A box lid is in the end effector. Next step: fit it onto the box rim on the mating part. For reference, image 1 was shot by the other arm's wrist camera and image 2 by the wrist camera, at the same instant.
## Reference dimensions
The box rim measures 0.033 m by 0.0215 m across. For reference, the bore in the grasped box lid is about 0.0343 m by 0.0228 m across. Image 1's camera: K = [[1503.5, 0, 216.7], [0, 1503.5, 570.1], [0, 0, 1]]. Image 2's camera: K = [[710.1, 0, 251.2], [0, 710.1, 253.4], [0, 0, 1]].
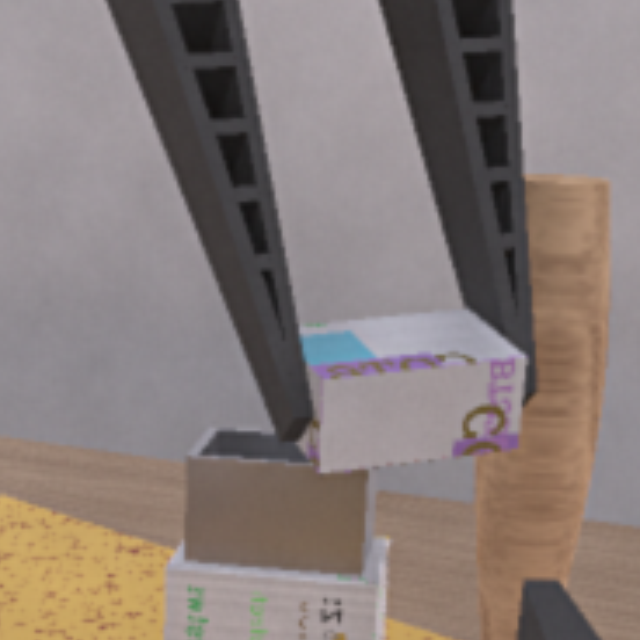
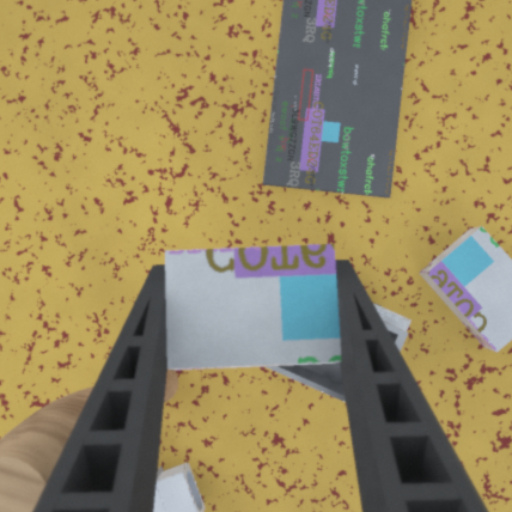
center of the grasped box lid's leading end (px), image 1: (393, 433)
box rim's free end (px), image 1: (285, 447)
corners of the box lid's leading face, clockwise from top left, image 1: (276, 417), (460, 396), (517, 450), (319, 475)
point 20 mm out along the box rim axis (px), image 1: (289, 340)
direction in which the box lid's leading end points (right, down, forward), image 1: [0.01, 0.87, 0.49]
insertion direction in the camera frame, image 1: [-0.02, 0.94, 0.34]
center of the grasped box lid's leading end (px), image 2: (252, 313)
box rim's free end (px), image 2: (327, 346)
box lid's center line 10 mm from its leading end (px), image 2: (252, 308)
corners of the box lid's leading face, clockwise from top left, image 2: (173, 263), (326, 257), (332, 363), (176, 370)
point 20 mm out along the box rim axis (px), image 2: (331, 356)
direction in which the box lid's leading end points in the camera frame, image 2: [0.00, 0.17, 0.98]
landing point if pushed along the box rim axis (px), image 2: (253, 311)
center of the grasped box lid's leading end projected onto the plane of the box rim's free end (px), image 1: (392, 455)
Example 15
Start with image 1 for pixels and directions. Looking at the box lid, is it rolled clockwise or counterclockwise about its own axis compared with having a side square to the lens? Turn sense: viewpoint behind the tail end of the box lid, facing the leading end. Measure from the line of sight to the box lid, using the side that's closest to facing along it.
counterclockwise
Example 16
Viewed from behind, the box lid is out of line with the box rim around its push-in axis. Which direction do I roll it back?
Clockwise
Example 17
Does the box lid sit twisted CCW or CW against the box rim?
It sits twisted 26° CCW.
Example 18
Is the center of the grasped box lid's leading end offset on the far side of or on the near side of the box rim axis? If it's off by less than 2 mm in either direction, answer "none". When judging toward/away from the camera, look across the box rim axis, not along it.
near side
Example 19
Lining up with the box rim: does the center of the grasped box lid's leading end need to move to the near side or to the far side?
far side
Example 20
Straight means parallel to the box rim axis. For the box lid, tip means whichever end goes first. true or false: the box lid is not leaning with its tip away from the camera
false
